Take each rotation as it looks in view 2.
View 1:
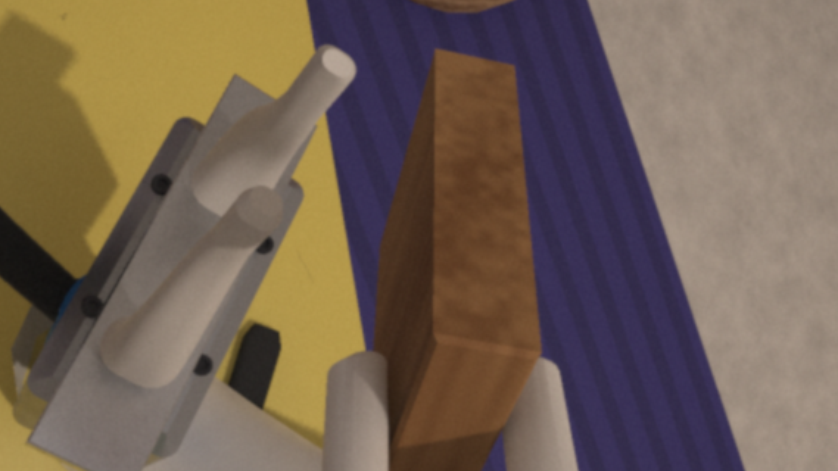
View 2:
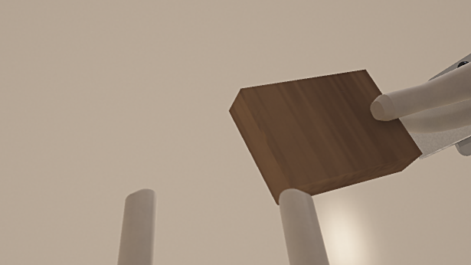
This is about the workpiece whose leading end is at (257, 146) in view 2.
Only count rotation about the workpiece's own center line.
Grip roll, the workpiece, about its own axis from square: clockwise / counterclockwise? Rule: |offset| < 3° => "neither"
Counterclockwise

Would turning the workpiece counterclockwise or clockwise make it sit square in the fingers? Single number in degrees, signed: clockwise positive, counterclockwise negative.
12
